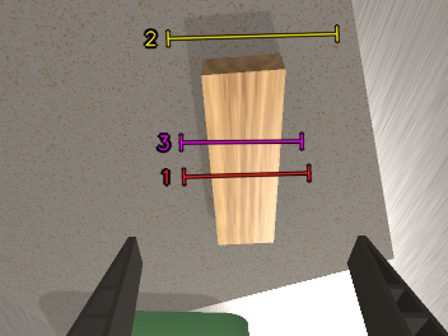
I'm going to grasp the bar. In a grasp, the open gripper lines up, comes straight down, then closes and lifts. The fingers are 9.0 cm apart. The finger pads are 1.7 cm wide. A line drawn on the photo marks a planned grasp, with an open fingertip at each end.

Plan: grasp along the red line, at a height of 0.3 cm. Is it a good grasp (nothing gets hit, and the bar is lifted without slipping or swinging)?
Yes.
